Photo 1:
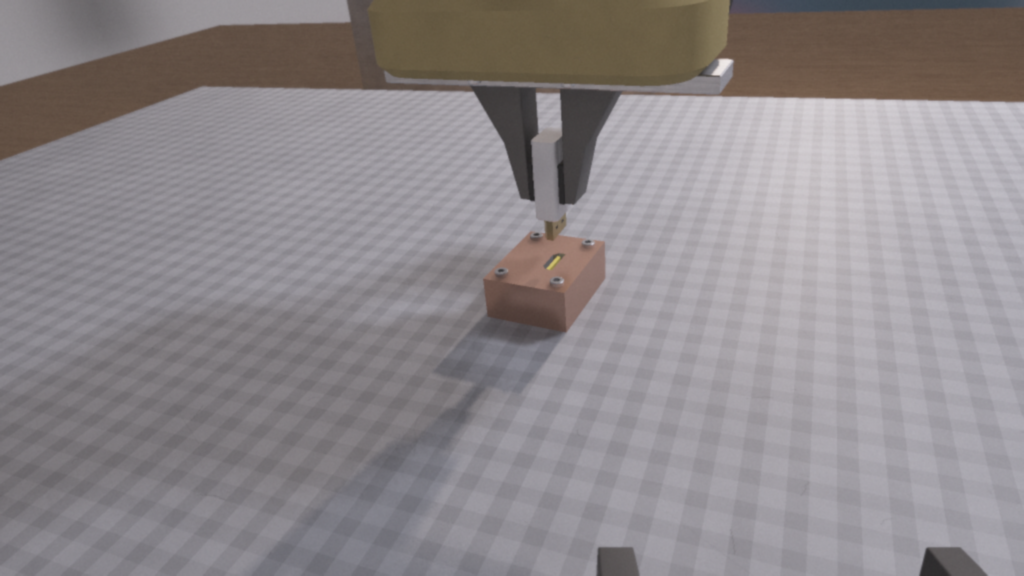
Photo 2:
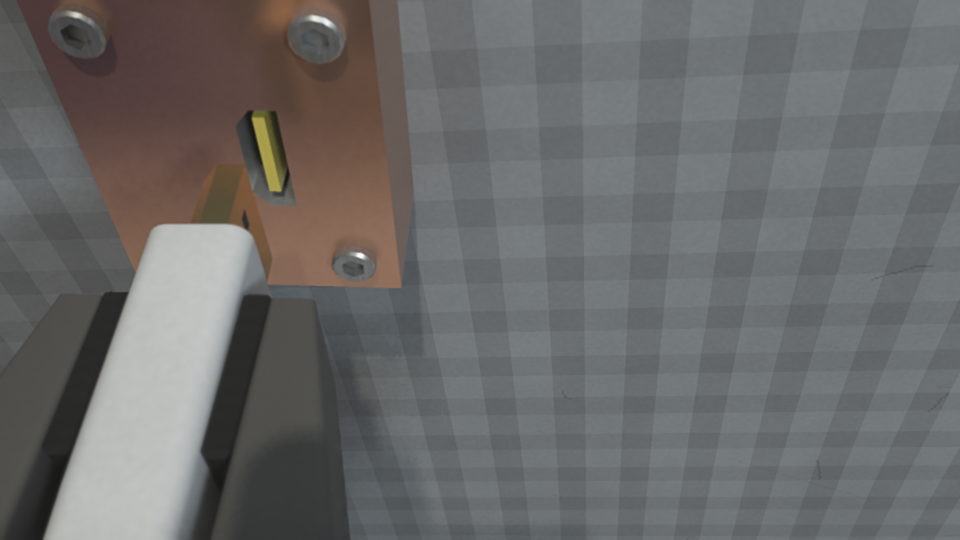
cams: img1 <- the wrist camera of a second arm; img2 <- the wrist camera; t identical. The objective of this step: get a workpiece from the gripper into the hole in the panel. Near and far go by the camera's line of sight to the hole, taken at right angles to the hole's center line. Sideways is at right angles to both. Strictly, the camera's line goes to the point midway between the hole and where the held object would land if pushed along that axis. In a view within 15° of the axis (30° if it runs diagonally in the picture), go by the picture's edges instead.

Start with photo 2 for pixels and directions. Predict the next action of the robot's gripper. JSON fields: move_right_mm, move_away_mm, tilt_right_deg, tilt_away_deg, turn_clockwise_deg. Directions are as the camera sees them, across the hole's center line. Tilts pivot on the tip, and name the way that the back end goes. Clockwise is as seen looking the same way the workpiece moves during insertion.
{"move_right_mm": 1.2, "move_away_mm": 2.8, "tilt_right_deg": -1, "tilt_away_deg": -1, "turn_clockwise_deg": 1}
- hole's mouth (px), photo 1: (553, 261)
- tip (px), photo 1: (555, 232)
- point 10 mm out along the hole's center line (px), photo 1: (552, 239)
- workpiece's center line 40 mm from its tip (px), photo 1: (550, 137)
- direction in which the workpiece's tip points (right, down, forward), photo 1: [0.08, 0.85, 0.52]
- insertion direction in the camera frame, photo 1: [0.08, 0.86, 0.50]
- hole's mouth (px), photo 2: (265, 160)
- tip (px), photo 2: (238, 212)
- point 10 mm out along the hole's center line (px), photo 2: (247, 223)
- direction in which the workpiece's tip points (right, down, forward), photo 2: [0.03, -0.76, 0.65]
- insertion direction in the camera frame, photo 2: [0.04, -0.75, 0.66]
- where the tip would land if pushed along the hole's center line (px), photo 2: (260, 139)
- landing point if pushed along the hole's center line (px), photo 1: (556, 257)
